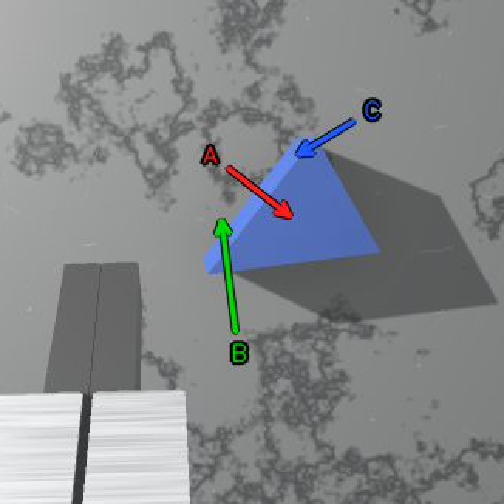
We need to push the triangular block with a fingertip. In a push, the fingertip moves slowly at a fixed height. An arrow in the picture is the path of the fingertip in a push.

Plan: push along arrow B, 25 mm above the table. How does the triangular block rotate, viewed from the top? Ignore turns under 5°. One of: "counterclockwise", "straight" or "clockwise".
clockwise
